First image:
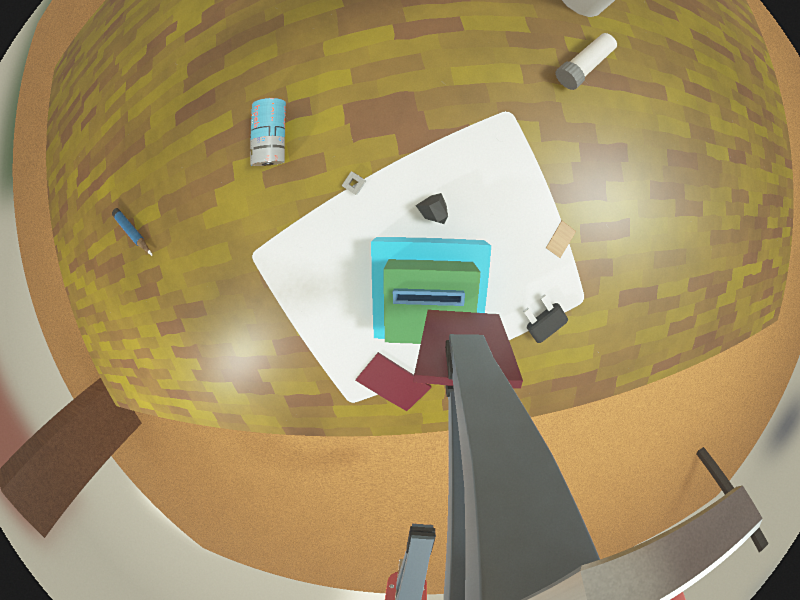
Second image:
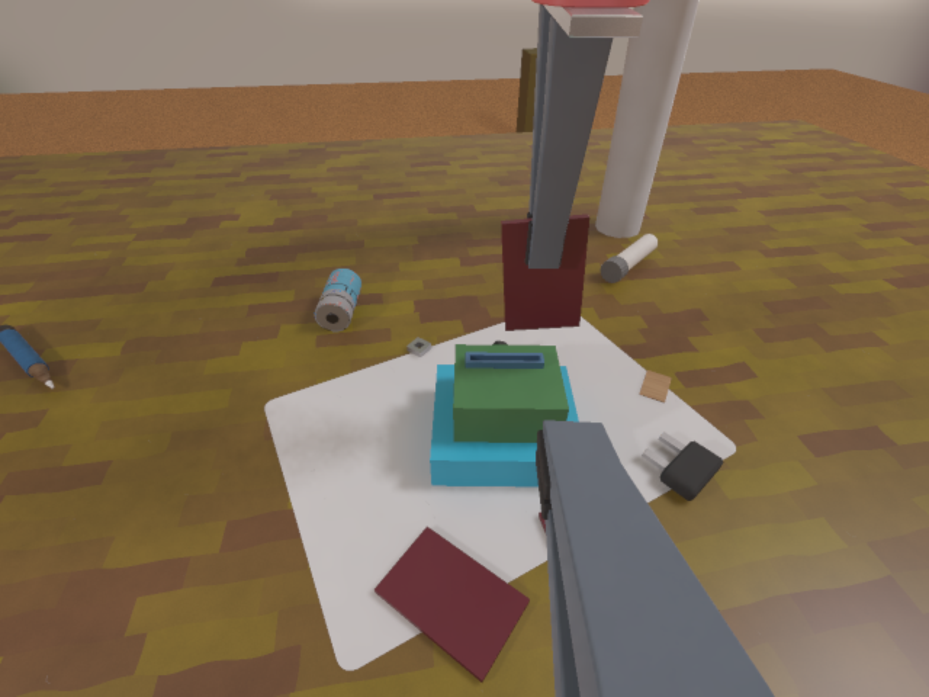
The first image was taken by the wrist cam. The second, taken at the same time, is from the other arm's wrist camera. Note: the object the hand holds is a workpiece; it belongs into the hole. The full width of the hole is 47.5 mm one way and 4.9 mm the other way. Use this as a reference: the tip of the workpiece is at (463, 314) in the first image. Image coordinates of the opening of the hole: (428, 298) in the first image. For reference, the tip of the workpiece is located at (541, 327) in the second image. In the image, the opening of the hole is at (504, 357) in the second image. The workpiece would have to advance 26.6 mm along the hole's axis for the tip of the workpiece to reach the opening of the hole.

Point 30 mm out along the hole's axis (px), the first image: (429, 314)
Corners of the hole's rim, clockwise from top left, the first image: (396, 294), (461, 296), (460, 302), (396, 300)
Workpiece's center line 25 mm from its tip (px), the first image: (464, 331)
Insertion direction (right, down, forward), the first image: [0.07, -0.33, 0.94]
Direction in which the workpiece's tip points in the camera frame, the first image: [0.16, -0.33, 0.93]
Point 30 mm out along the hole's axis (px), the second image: (507, 321)
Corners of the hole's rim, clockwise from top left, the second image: (469, 354), (539, 355), (540, 360), (469, 359)
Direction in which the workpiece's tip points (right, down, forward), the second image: [0.08, 0.76, 0.64]
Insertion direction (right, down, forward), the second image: [-0.01, 0.76, 0.65]
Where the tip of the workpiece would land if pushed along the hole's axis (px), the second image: (537, 358)
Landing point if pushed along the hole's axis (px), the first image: (458, 300)

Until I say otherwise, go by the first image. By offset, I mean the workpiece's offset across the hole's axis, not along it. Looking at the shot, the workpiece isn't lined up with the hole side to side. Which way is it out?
Right

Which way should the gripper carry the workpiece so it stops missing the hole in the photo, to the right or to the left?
It should carry it to the left.

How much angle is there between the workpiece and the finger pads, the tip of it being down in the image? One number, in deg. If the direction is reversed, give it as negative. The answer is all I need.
2

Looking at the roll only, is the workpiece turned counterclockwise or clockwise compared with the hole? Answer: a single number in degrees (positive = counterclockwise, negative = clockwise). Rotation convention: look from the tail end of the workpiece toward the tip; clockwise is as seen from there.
0

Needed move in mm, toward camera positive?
5.8 mm

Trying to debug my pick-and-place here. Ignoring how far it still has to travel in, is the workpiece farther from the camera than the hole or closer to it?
Farther
